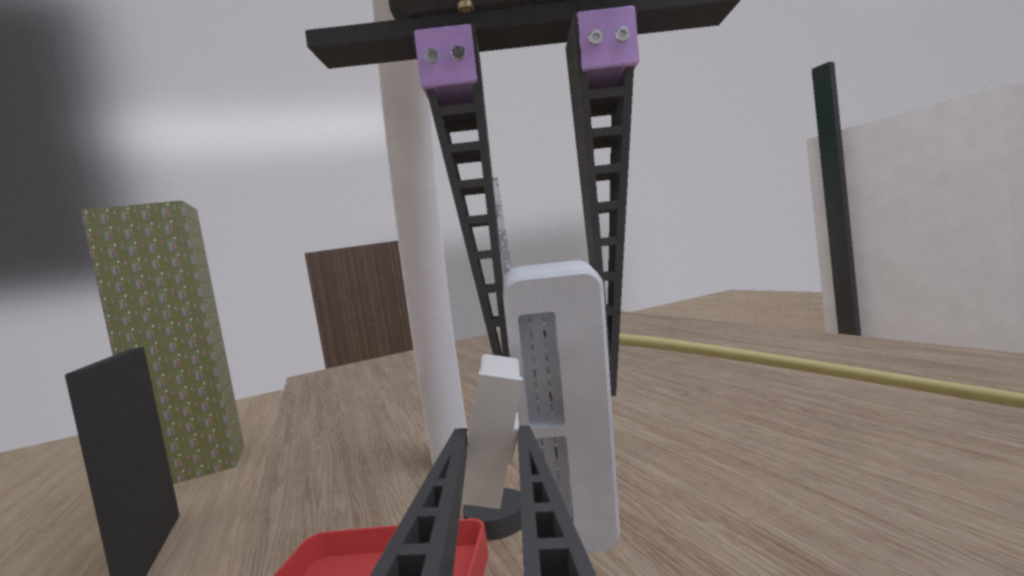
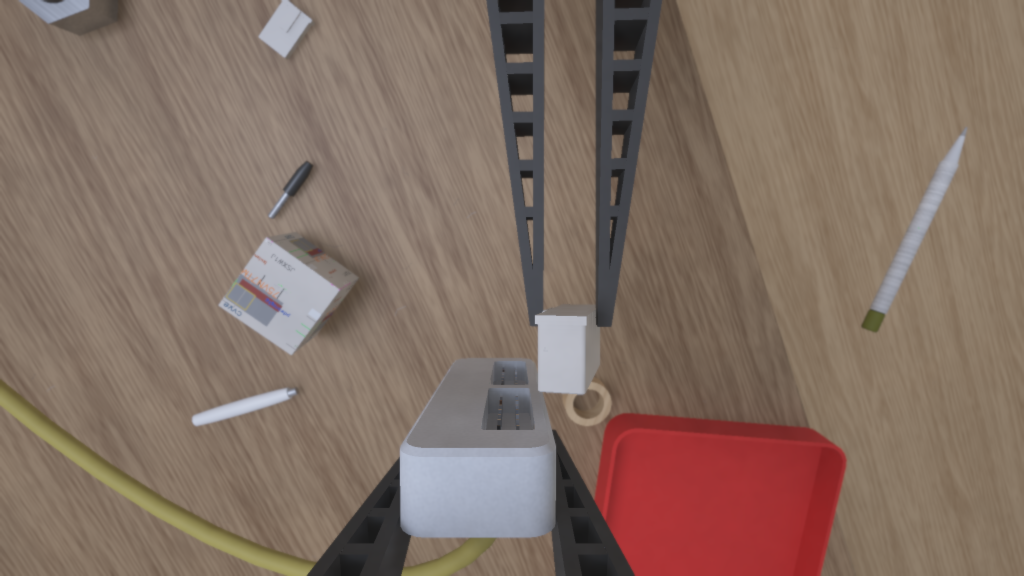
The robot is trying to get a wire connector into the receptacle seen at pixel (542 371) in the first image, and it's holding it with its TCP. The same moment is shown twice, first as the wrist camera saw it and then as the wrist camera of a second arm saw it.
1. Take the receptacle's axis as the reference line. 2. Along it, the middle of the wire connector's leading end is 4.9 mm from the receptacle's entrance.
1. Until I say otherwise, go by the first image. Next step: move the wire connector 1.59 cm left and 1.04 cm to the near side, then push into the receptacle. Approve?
No. That move goes the wrong way. Roll the wire connector 15° counterclockwise, as seen from its tail end. Move the wire connector 1.59 cm right and 1.04 cm to the near side. Then push it straight in.
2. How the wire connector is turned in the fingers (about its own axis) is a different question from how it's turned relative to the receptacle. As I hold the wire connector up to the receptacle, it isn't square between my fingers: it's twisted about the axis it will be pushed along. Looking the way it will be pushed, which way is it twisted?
Clockwise
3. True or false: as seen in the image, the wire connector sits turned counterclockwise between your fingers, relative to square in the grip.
False
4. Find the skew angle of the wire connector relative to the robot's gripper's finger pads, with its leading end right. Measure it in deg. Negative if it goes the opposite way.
0
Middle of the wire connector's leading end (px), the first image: (491, 413)
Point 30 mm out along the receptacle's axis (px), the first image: (550, 418)
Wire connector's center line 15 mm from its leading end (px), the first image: (489, 439)
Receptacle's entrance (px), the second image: (508, 405)
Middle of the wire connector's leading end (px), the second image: (572, 376)
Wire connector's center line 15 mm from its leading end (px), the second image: (572, 318)
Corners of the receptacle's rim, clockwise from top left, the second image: (488, 387), (529, 387), (535, 430), (480, 430)
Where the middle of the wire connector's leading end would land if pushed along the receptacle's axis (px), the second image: (572, 395)
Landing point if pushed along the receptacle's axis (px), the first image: (491, 405)
